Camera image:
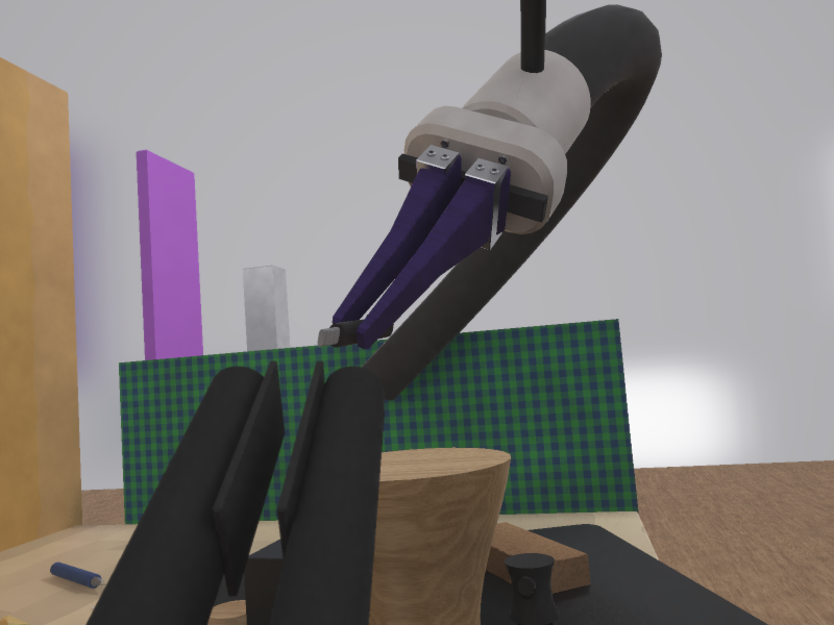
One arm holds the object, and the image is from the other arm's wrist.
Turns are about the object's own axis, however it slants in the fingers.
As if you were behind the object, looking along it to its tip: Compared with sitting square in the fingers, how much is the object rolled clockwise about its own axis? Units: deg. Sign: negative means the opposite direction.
+6
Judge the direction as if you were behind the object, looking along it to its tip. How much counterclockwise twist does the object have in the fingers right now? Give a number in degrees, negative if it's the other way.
-6
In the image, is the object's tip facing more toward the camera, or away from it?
Toward
